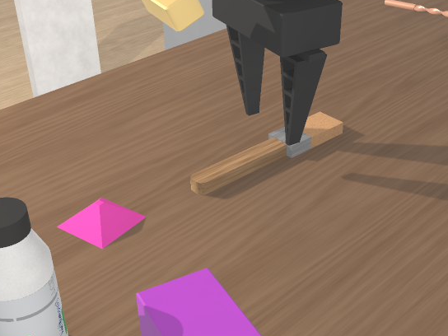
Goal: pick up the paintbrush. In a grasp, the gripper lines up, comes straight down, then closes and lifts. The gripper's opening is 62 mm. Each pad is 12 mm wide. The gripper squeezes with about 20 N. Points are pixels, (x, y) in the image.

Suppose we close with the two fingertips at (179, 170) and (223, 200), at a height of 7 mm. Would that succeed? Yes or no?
Yes
